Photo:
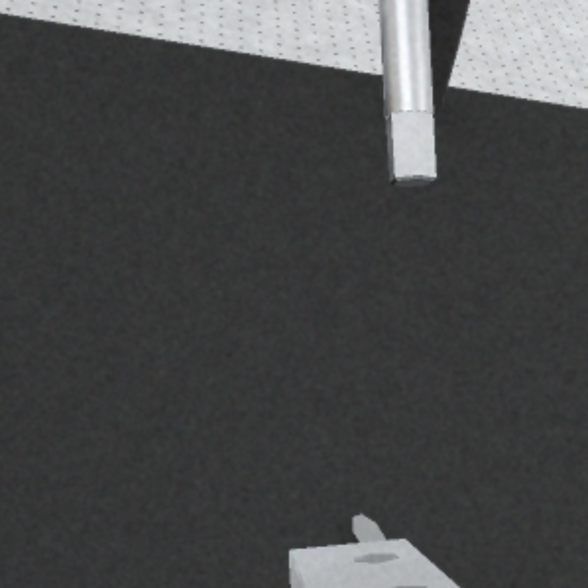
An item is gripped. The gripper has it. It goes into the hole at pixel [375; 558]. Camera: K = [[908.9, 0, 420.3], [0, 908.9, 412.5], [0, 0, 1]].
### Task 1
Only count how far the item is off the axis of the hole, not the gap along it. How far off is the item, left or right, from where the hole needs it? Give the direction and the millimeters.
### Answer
9.2 mm right
